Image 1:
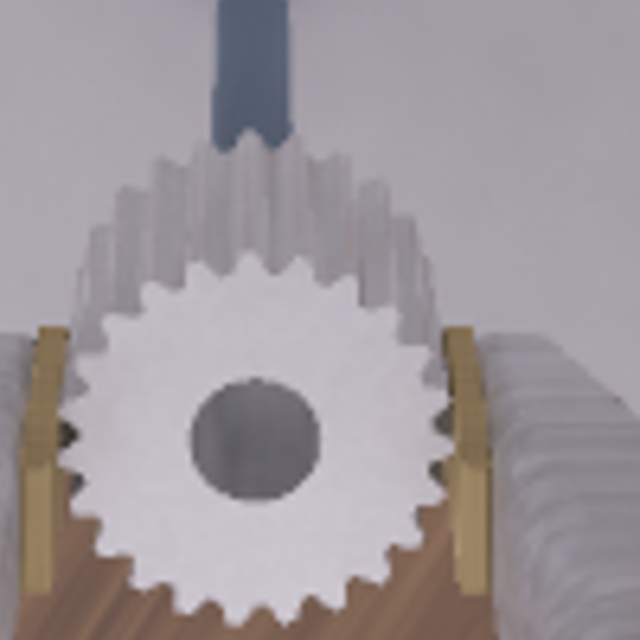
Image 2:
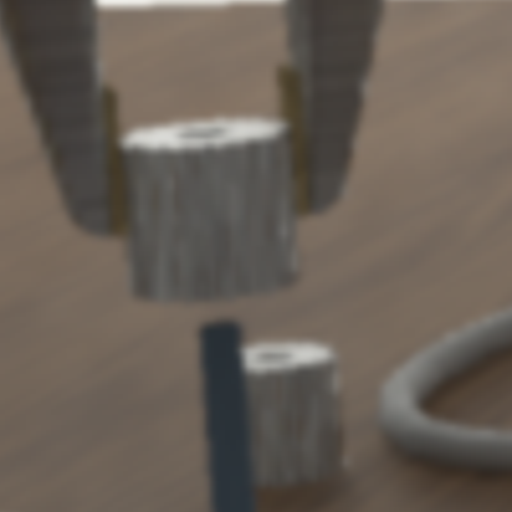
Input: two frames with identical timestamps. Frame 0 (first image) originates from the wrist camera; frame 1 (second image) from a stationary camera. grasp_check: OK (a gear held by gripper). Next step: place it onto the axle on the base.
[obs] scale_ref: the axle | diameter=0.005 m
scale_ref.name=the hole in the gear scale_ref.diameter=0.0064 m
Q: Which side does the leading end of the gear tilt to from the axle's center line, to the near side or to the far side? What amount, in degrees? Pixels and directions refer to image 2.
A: 0 deg
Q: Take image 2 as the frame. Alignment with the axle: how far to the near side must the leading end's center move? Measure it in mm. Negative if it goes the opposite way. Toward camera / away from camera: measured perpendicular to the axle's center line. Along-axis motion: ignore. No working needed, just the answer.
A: 0
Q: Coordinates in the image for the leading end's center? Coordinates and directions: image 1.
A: (255, 301)
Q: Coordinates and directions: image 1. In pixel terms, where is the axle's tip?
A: (251, 268)
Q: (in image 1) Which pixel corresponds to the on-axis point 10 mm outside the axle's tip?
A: (251, 341)
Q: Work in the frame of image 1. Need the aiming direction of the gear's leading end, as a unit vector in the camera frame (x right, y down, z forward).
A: [0.00, -0.19, 0.98]
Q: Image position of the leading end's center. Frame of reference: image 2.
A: (214, 287)
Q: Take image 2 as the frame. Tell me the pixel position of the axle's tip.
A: (219, 324)
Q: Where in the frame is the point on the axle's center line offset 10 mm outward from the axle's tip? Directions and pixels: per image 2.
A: (213, 236)
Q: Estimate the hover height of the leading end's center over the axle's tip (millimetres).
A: 4 mm
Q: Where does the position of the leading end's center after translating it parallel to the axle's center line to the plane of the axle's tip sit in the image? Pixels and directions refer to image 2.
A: (217, 323)
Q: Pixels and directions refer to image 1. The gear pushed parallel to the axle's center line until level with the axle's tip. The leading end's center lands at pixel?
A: (255, 272)
